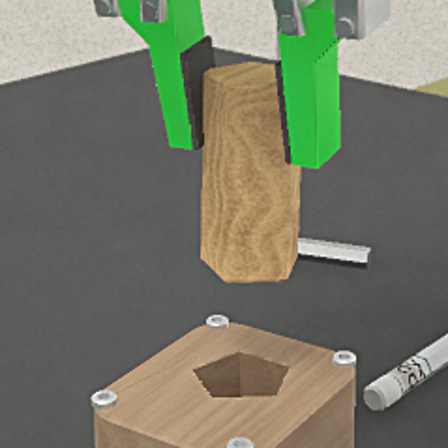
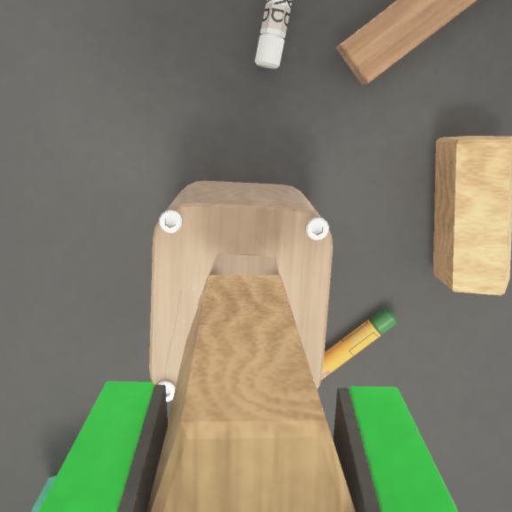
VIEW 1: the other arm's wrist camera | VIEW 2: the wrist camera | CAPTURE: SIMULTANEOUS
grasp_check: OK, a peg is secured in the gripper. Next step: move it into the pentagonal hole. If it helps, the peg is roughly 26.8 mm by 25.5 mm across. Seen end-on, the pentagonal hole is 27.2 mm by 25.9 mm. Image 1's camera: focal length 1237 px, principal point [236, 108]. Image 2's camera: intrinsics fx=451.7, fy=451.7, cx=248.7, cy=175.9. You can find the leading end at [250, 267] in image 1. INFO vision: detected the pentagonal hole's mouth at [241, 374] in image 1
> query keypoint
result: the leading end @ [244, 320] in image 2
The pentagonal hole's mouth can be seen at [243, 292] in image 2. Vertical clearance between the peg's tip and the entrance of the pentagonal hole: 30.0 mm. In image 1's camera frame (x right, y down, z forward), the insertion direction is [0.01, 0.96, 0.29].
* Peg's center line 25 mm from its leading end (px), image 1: [253, 180]
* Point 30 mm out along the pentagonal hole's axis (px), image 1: [241, 274]
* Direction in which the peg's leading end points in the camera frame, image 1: [-0.02, 0.96, 0.26]
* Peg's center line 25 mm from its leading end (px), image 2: [246, 378]
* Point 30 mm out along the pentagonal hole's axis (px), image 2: [244, 342]
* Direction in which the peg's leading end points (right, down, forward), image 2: [-0.03, -0.10, 0.99]
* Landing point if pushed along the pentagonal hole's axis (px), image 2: [243, 275]
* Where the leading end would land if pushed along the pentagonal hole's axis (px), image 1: [251, 366]
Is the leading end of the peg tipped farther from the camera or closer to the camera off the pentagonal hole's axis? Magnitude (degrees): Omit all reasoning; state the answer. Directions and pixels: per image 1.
1° closer
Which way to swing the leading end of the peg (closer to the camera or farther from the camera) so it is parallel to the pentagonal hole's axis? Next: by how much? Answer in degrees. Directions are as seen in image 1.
1° farther
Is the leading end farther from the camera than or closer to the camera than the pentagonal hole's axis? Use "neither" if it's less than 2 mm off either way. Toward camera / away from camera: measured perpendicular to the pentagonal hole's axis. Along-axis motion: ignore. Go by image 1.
Farther
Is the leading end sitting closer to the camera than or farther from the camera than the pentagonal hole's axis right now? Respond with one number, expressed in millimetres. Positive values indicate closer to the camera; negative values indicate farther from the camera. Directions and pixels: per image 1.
-4.8
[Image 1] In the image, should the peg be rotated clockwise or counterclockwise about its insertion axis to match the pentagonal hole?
clockwise
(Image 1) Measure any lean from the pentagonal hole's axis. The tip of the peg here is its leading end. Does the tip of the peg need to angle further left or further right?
Further right
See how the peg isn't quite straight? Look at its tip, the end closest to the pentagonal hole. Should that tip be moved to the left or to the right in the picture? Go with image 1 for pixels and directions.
Right
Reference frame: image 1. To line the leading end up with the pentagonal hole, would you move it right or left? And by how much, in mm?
2.6 mm left
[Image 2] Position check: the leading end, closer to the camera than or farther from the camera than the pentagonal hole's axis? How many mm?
5.5 mm closer
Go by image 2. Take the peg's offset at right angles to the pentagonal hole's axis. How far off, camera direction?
5.5 mm too close to the camera.
